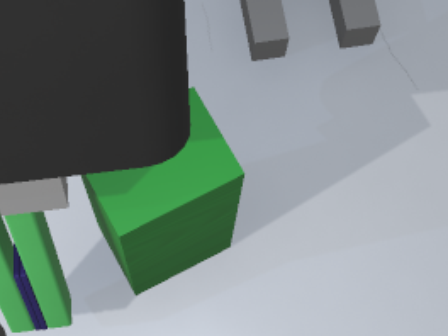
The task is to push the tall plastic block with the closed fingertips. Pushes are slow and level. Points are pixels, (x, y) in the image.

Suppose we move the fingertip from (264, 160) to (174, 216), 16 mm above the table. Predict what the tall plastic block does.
It slides along with almost no turn.

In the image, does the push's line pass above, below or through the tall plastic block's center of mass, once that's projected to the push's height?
Through it

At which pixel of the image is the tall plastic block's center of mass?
(161, 203)
